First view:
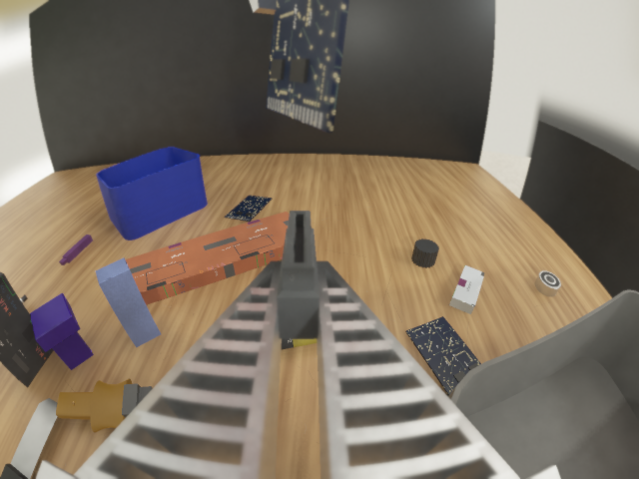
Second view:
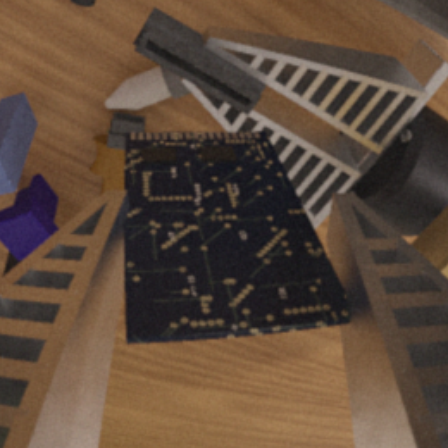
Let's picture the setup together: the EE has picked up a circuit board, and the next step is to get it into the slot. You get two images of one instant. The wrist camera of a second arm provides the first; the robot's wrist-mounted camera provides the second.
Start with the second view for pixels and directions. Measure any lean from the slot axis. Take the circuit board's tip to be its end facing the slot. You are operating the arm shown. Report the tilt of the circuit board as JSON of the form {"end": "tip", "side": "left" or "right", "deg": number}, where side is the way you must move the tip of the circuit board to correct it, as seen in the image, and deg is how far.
{"end": "tip", "side": "right", "deg": 10.0}

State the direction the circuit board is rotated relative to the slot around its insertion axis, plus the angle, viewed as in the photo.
counterclockwise, 27.7°

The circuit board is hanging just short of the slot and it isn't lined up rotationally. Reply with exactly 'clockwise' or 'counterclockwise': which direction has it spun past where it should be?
counterclockwise

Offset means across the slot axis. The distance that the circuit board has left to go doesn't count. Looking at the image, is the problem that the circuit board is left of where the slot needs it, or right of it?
It's right of it.

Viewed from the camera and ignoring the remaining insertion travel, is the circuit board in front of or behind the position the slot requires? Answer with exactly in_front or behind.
behind

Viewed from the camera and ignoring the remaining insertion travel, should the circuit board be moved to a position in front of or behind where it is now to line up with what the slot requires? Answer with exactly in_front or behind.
in_front

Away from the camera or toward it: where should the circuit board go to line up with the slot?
Toward it

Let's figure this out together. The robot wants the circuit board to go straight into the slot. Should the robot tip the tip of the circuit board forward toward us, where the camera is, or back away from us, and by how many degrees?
Forward toward us, 2.1 degrees.

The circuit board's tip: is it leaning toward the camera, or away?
away

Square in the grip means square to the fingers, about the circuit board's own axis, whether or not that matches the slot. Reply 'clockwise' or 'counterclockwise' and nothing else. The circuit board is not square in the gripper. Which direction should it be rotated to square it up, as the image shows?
counterclockwise

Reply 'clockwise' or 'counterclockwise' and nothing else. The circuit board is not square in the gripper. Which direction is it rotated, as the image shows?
clockwise

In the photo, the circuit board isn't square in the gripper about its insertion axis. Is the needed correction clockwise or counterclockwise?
Counterclockwise
